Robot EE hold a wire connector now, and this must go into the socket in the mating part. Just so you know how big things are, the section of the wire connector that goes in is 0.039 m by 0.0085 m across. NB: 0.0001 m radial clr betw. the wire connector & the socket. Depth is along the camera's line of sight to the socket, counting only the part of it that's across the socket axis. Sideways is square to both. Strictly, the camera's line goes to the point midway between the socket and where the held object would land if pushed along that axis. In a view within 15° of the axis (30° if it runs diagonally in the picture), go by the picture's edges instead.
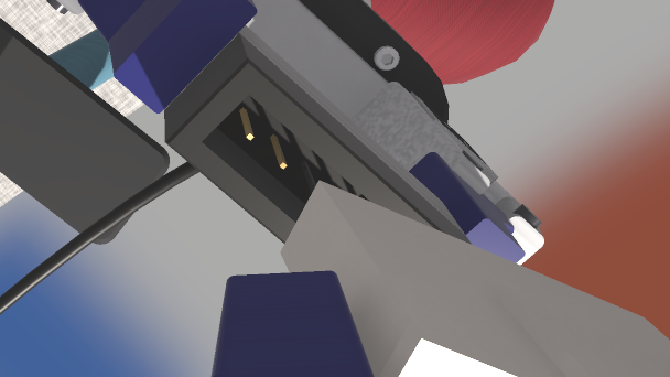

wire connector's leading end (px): [464, 284]
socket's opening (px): [334, 213]
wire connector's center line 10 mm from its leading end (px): [510, 338]
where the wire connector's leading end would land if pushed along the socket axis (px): [402, 185]
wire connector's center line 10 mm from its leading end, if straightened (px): [501, 341]
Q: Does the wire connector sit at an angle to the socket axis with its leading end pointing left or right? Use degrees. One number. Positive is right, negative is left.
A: -5.0
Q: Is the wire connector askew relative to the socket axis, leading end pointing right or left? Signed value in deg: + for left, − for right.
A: 5.0
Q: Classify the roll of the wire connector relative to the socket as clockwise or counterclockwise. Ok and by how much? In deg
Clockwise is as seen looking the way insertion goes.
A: 17.1° counterclockwise
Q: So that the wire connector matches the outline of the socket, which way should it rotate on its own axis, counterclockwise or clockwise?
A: clockwise
